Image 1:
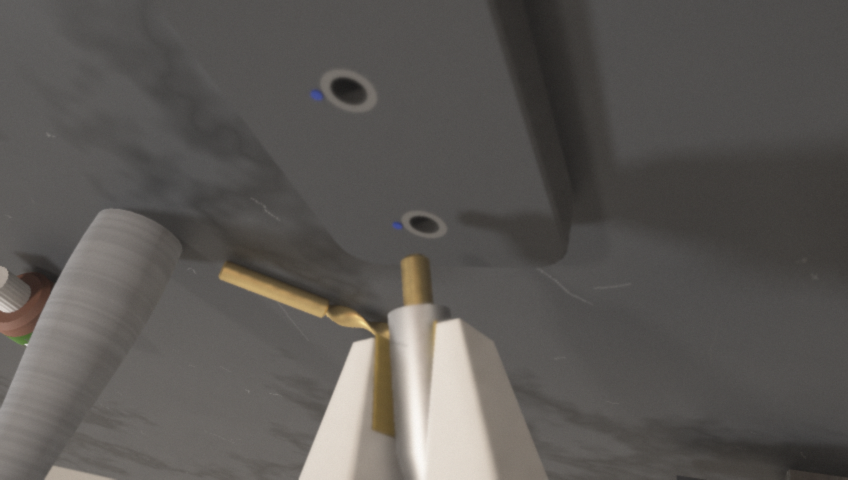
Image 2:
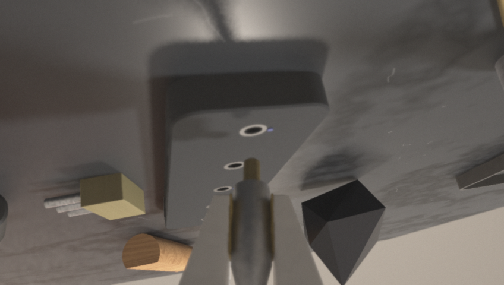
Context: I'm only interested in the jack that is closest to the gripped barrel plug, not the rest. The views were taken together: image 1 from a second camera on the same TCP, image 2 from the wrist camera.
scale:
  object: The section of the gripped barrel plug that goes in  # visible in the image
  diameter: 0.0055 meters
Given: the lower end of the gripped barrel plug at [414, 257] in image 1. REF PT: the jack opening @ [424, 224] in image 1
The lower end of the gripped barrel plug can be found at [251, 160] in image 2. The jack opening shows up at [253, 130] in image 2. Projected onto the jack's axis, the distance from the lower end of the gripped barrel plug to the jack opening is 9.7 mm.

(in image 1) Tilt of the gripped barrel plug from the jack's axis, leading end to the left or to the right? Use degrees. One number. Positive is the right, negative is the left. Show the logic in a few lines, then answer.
Leading end at [414, 257]
30 mm back along its center line: [427, 419]
If it were straight, that would be at [371, 407]
The difference has a component of 58.0 px to the right
At about 5.86 px/mm, that's 58.0 / 5.86 = 9.9 mm
Its tail end leans asin(9.9 / 30) = 19° that way, so its leading end points to the left
Answer: -19
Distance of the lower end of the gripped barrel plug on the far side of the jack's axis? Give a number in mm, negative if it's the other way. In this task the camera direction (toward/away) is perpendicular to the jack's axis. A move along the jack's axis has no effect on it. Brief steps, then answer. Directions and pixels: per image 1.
Image 1: leading end at [414, 257], jack at [424, 224]
Image 2: leading end at [251, 160], jack at [253, 130]
Let g be the gap along the axis, d the offset away from image 1's camera, and s the offset to the right in image 1
s ≈ 0.0 mm
In image 1 it looks 6.4 mm out along the axis: 0.85 g + 0.53 d = 6.4
In image 2 it looks 9.9 mm out along the axis: 0.93 g - 0.26 d - 0.26 s = 9.9
Solving: g = 9.7 mm, d = -3.5 mm
Answer: -3.5
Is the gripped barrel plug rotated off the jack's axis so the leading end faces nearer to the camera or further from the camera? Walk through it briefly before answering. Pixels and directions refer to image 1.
If it were straight, the gripped barrel plug would be seen about 61° from end-on
It's seen about 70° from end-on
Its tail end leans 70 - 61 = 9° further from the camera, so its leading end points nearer to the camera
Answer: Nearer
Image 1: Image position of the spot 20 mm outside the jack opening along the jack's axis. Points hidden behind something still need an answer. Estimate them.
[399, 312]
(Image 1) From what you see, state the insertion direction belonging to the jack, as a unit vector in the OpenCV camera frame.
[0.23, -0.82, 0.52]
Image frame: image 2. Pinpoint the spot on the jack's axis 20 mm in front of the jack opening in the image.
[264, 187]
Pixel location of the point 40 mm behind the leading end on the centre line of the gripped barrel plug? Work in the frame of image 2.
[251, 281]
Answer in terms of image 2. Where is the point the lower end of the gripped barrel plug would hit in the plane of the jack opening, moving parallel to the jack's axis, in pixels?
[246, 134]
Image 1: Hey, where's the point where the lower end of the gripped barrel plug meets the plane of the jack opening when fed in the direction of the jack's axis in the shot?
[426, 215]
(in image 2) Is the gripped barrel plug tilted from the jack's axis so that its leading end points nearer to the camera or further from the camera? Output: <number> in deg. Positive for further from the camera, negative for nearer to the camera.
19
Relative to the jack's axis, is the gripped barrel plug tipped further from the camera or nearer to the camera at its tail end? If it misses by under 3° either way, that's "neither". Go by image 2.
Nearer
